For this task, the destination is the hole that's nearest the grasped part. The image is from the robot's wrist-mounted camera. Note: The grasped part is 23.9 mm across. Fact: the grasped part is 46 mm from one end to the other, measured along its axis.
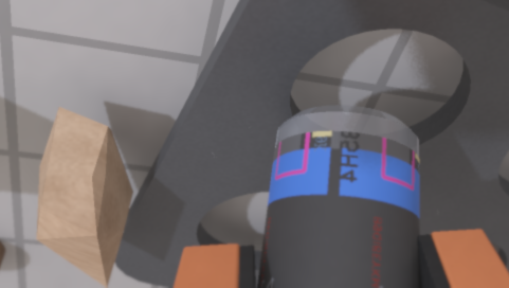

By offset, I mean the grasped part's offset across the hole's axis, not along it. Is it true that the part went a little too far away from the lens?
Yes
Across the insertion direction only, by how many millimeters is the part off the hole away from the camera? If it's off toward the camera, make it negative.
+1 mm
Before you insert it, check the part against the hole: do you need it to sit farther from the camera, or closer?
Closer
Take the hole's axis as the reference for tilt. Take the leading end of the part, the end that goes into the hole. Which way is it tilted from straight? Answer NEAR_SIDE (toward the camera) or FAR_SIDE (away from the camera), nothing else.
NEAR_SIDE
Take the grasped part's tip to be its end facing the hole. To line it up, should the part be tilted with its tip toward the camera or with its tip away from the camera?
Tilt it 17° with its tip away from the camera.
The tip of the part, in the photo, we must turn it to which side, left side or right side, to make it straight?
left
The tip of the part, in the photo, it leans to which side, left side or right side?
right
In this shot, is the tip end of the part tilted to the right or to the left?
It's tilted to the right.
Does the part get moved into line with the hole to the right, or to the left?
right
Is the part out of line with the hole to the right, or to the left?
left
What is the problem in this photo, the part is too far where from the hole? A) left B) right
A
